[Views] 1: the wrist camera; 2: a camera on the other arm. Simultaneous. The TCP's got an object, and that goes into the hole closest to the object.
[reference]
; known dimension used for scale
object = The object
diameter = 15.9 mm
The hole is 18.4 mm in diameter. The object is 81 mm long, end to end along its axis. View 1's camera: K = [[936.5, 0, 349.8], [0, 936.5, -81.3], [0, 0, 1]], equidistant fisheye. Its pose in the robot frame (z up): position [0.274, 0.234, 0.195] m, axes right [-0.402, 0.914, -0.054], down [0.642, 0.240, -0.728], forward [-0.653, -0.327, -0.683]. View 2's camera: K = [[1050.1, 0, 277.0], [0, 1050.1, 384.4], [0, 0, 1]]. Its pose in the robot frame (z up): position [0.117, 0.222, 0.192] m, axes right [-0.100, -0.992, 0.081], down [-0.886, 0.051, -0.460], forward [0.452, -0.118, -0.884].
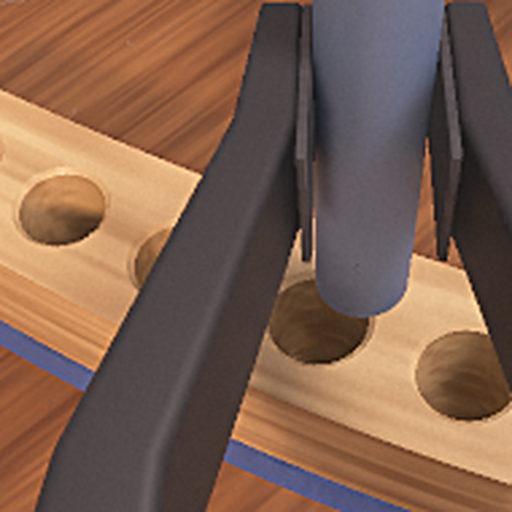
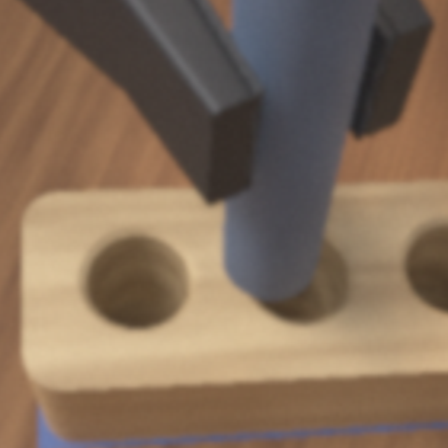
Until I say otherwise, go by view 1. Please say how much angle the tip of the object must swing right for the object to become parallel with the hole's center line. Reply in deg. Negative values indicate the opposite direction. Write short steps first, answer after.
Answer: Tip at (361,277)
50 mm back along its center line: (373,77)
If it were straight, that would be at (366,72)
The difference has a component of 7.6 px right
At about 7.67 px/mm, that's 7.6 / 7.67 = 1.0 mm
Its tail end leans asin(1.0 / 50) = 1° that way, so its tip points left
So: 1
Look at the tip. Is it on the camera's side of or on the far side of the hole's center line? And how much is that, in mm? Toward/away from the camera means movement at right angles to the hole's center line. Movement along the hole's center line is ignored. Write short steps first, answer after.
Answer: View 1: tip at (361,277), hole at (317,317)
View 2: tip at (269,257), hole at (299,272)
Let g be the gap along the axis, d the offset away from view 1's camera, and s the offset to the right in view 1
s ≈ 7.7 mm
In view 1 it looks 6.5 mm out along the axis: 0.5 g + 0.87 d - 0.04 s = 6.5
In view 2 it looks 1.2 mm out along the axis: 0.45 g - 0.65 d - 0.62 s = 1.2
Solving: g = 13.4 mm, d = 0.1 mm
So: far side, 0.1 mm
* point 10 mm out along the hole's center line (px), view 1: (316,289)
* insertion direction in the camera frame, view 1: [0.00, 0.81, 0.59]
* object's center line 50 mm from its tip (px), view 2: (295,70)
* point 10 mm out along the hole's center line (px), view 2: (306,247)
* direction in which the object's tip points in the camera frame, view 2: [-0.07, 0.34, 0.94]
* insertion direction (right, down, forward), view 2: [-0.09, 0.33, 0.94]
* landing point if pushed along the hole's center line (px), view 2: (263,291)
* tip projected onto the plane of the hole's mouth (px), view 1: (360,316)
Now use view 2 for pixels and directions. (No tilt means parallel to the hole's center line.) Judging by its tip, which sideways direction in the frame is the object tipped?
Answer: Right
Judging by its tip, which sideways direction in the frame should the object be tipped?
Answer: Left
